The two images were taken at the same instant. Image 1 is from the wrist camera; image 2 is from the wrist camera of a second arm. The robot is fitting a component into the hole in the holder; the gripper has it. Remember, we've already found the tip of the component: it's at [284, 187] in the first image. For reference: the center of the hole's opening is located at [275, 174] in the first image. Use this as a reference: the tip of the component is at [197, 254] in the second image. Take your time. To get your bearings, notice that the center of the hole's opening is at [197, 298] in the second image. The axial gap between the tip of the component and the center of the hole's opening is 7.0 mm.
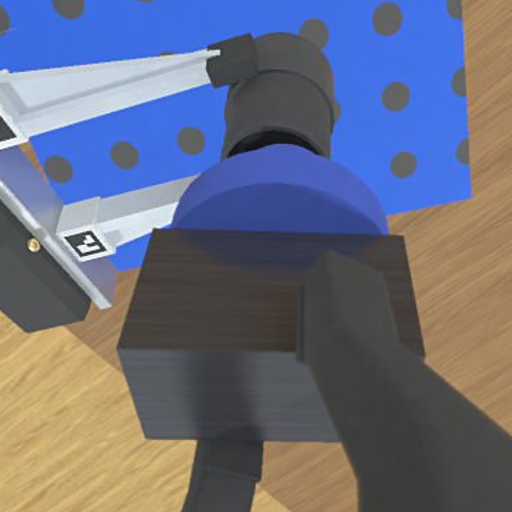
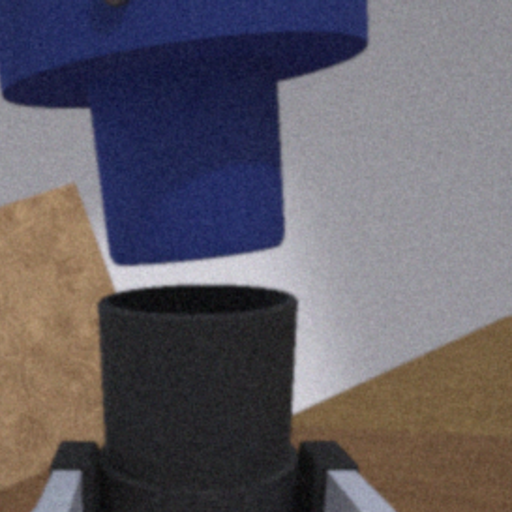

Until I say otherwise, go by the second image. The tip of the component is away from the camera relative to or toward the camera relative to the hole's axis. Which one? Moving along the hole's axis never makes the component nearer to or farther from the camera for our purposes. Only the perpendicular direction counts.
Away

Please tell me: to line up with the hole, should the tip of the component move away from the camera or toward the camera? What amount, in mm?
Toward, 3.2 mm

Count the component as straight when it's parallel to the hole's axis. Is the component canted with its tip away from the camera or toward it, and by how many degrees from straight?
Tip toward the camera, 2.0°

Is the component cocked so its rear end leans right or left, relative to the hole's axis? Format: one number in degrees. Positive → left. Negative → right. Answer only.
5.4

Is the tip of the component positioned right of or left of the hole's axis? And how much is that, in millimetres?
0.0 mm
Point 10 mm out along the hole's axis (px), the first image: [273, 195]
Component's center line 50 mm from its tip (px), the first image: [278, 304]
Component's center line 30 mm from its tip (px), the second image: [179, 60]
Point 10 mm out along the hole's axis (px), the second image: [197, 237]
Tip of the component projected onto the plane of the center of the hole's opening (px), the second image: [197, 295]
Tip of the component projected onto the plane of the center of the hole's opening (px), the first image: [285, 172]
